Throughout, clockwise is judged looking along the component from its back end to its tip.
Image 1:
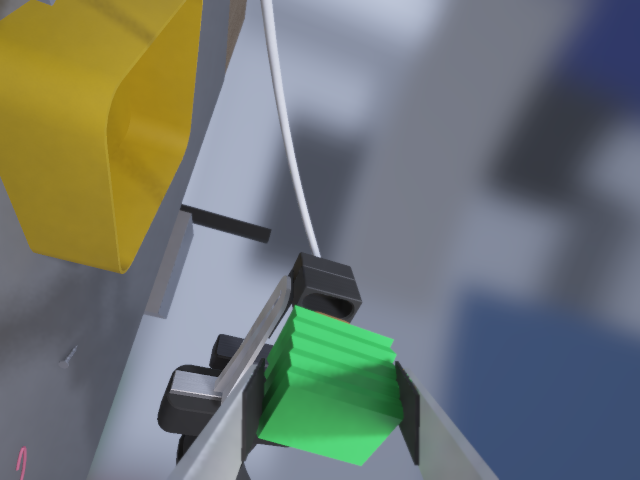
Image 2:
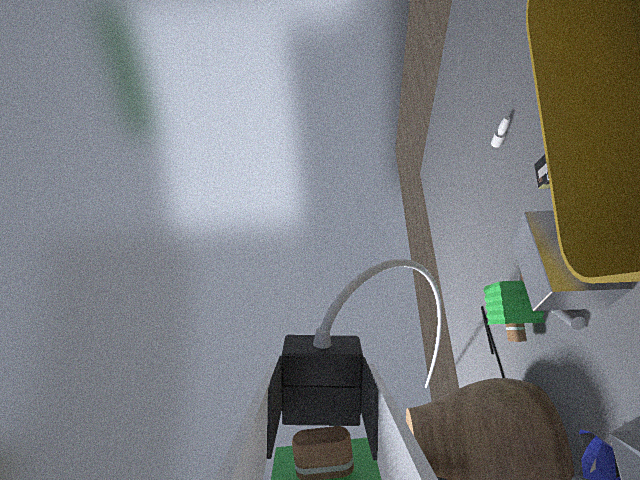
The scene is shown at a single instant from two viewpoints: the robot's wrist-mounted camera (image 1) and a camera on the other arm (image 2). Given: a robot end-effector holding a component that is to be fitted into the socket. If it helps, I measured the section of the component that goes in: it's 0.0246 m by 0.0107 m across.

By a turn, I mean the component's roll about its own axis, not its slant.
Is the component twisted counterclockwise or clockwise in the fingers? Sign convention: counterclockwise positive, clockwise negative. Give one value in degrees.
-23
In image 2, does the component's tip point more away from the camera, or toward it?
Toward
